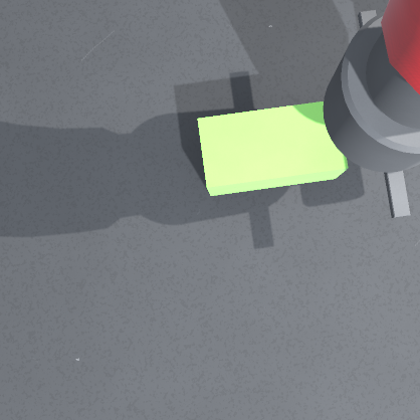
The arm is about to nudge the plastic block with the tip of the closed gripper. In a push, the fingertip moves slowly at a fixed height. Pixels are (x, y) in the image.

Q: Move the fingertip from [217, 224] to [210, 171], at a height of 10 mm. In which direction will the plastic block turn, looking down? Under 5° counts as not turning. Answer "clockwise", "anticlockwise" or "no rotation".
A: clockwise
